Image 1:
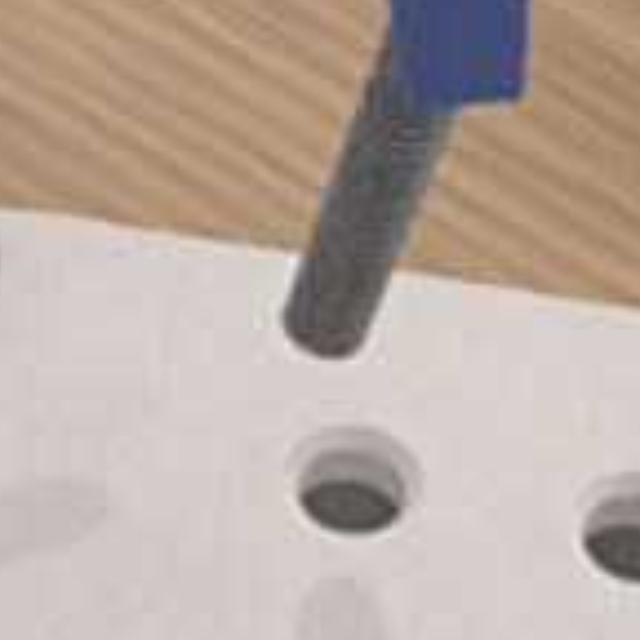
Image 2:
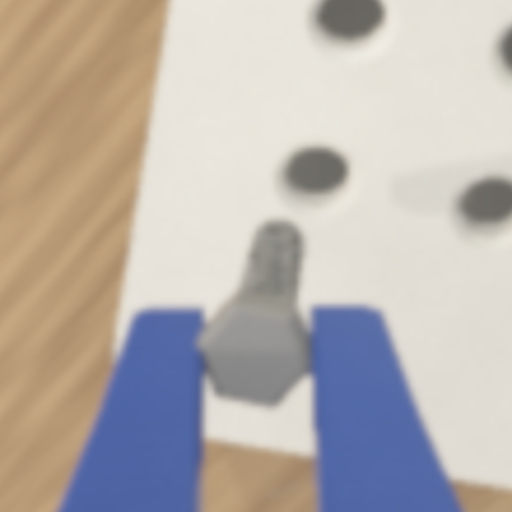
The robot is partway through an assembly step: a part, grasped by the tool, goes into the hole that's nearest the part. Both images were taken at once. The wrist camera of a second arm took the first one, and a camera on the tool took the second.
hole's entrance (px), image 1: [353, 480]
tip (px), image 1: [322, 329]
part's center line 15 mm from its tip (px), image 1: [403, 120]
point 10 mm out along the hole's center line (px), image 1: [370, 360]
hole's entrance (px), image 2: [317, 180]
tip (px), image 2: [278, 242]
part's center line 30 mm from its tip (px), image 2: [255, 353]
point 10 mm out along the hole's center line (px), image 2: [317, 227]
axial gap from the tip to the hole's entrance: 8 mm
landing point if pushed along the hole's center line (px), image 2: [280, 202]
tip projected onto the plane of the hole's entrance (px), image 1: [309, 432]
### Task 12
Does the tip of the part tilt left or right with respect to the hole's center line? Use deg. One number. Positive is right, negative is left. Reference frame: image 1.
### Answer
-10
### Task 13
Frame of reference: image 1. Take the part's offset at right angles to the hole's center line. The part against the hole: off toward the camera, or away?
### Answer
away
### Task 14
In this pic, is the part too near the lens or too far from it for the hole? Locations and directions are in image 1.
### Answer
Too far
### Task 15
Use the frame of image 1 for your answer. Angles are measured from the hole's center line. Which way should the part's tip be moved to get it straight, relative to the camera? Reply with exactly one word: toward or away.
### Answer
away
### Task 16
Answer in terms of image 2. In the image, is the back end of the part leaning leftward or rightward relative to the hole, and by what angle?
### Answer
Leftward, 2°
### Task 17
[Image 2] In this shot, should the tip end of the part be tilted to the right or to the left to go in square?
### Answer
It should be tilted to the left.
